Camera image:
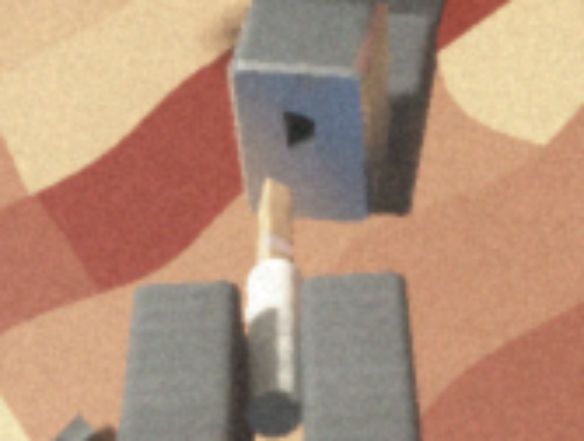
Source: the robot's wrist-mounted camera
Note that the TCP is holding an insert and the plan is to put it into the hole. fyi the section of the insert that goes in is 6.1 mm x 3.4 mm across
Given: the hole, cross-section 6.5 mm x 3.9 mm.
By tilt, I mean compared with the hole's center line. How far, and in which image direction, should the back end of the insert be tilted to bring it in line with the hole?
9° to the left
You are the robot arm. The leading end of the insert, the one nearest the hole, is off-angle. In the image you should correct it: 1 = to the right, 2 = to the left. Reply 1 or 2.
1
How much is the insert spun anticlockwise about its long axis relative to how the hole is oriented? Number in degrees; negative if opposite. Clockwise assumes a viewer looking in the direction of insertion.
-15
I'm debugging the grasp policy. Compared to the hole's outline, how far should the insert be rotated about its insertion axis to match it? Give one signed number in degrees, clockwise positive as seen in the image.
-15°
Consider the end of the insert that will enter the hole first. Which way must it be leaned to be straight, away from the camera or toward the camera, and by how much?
Toward the camera, 10°
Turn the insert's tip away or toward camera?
toward
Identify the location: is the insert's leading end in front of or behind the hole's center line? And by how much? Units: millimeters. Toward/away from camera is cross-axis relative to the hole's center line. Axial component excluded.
0.8 mm behind
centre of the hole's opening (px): [300, 131]
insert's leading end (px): [275, 199]
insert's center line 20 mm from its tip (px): [275, 306]
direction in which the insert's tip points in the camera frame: [-0.06, -0.68, 0.73]
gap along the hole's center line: 12.0 mm
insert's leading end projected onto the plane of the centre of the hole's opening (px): [293, 134]
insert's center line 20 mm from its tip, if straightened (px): [243, 321]
